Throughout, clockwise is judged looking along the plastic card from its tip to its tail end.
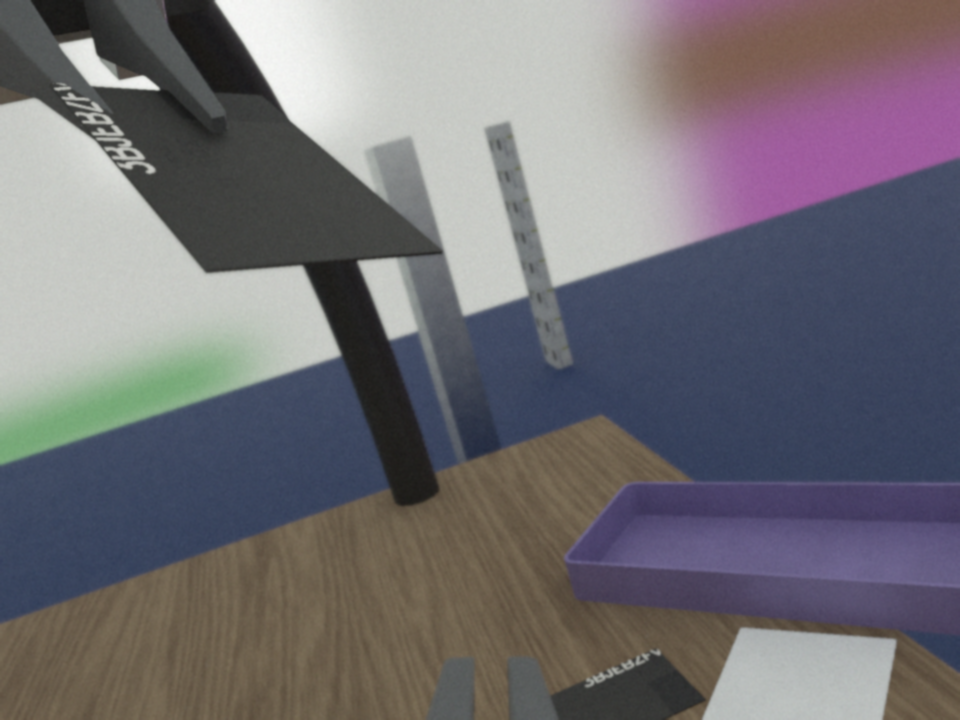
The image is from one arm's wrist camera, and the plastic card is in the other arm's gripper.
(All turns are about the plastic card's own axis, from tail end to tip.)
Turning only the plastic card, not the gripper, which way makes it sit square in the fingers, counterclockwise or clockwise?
Counterclockwise

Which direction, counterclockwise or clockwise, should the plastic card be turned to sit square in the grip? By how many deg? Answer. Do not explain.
16 degrees counterclockwise
